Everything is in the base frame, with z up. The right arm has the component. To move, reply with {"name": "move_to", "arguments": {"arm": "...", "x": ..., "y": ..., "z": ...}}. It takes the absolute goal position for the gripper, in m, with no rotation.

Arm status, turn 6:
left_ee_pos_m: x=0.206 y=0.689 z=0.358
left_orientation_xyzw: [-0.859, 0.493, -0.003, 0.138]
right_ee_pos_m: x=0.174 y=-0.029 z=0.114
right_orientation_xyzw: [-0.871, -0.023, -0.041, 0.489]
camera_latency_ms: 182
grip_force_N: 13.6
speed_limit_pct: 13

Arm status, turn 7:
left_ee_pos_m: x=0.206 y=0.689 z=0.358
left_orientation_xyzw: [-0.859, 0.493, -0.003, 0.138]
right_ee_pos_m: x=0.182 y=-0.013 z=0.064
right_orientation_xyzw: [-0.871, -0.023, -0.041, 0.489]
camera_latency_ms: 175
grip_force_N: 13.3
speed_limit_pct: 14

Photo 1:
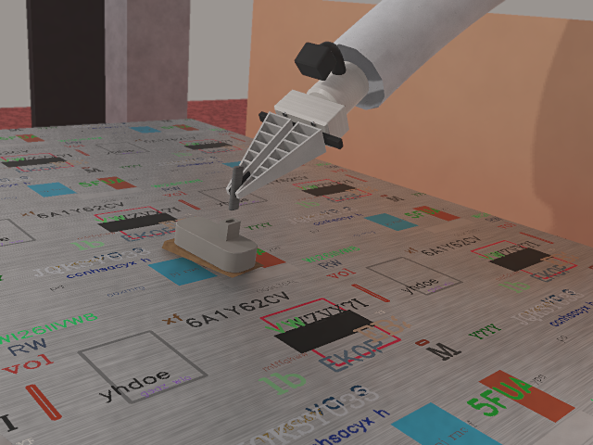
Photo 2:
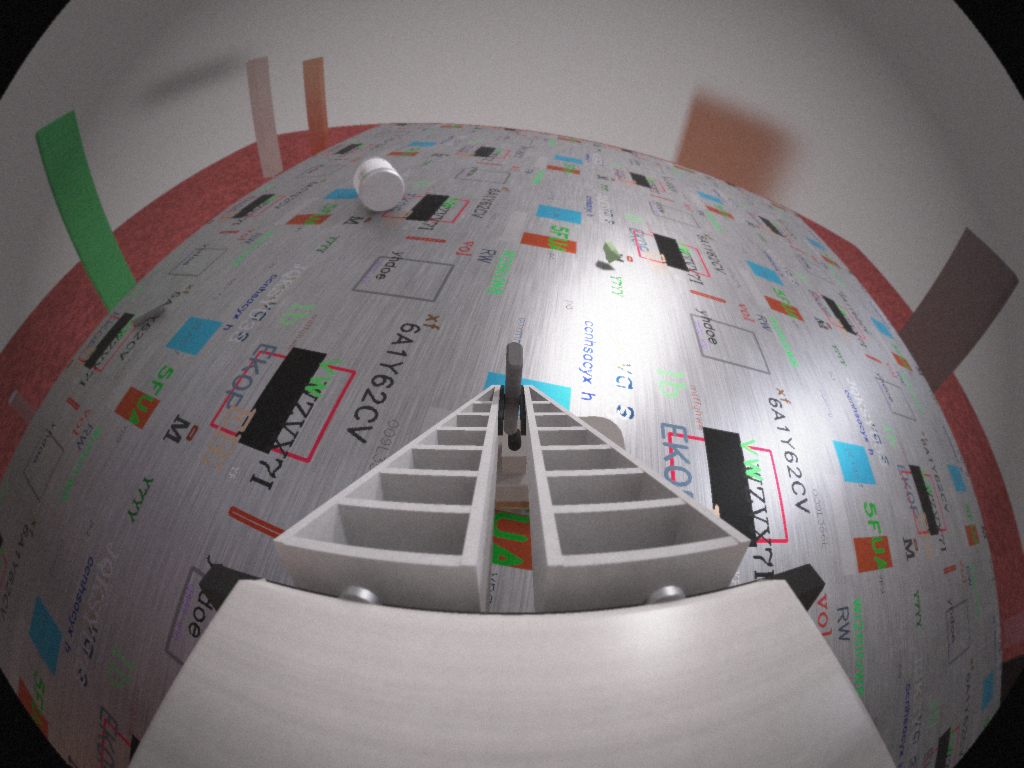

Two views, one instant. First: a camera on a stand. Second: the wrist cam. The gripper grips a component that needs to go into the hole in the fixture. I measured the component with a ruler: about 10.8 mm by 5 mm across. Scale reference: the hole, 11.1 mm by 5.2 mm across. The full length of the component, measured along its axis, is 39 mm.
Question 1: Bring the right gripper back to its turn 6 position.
{"name": "move_to", "arguments": {"arm": "right", "x": 0.174, "y": -0.029, "z": 0.114}}
